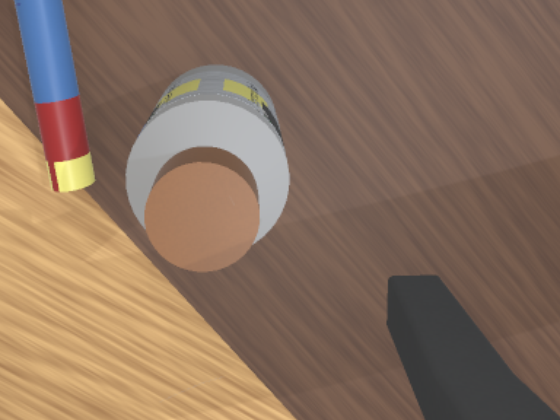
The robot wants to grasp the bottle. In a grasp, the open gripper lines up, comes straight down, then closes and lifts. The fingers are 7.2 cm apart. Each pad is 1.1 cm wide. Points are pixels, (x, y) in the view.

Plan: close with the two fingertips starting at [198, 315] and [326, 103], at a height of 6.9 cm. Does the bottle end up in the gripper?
No
